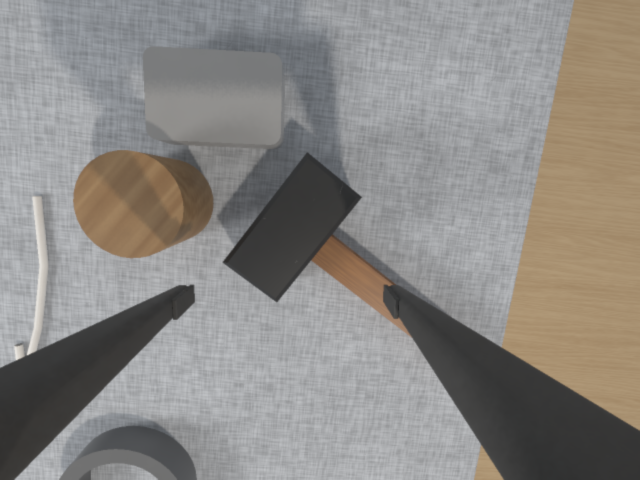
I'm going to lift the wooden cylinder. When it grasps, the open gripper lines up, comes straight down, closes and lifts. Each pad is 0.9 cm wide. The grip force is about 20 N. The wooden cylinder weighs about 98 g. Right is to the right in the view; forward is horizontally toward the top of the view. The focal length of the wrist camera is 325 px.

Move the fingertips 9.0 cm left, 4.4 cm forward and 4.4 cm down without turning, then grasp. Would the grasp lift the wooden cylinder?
Yes.

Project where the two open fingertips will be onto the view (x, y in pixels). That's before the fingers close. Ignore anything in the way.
(66, 202) and (224, 203)

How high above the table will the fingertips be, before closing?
3.8 cm

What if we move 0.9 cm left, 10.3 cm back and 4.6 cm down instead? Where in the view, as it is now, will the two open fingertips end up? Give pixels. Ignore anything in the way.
(214, 413) and (351, 411)

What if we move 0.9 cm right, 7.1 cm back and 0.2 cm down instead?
(221, 415) and (394, 413)

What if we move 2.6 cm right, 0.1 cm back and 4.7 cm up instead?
(220, 336) and (478, 335)

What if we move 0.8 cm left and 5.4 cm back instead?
(185, 390) and (364, 388)
